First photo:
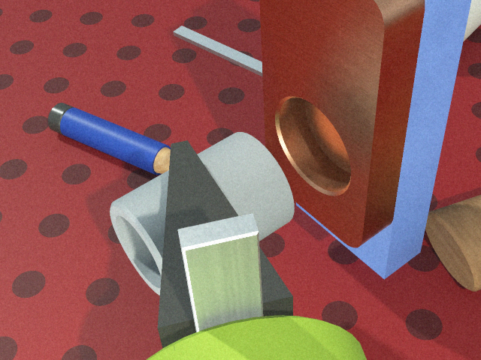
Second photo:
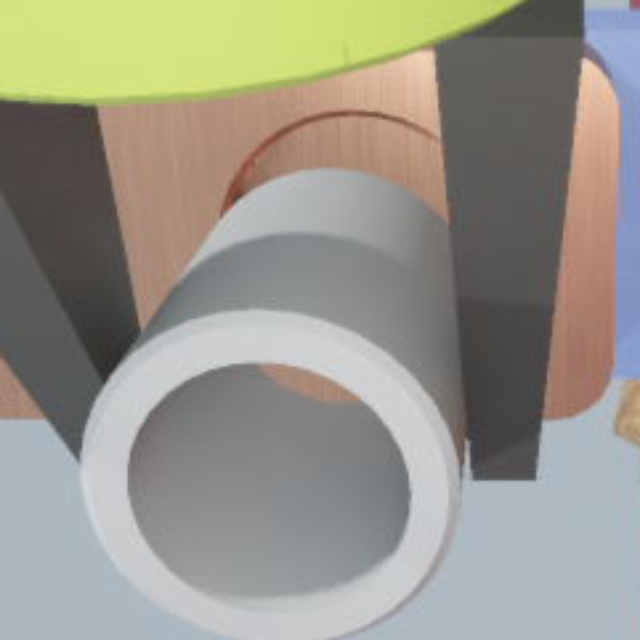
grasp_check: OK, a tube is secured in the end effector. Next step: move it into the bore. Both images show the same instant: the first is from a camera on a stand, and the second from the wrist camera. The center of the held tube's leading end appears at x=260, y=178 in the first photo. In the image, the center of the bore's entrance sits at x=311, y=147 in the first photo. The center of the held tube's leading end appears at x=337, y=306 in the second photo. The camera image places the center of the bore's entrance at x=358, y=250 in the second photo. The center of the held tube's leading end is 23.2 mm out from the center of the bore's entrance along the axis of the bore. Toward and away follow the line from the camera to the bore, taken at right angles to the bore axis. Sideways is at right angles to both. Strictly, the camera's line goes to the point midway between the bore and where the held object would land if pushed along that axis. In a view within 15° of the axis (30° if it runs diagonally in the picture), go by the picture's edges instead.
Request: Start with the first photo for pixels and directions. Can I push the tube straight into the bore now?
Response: Yes. It's lined up and straight, so slide it straight in.
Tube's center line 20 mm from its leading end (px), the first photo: x=212, y=207
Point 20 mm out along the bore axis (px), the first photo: x=267, y=174
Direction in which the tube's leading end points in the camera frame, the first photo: [0.79, -0.47, 0.39]
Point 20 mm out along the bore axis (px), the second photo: x=340, y=298
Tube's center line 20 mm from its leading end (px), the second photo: x=313, y=370
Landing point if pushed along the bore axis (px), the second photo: x=358, y=250
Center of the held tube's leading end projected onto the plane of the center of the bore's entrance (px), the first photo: x=311, y=147
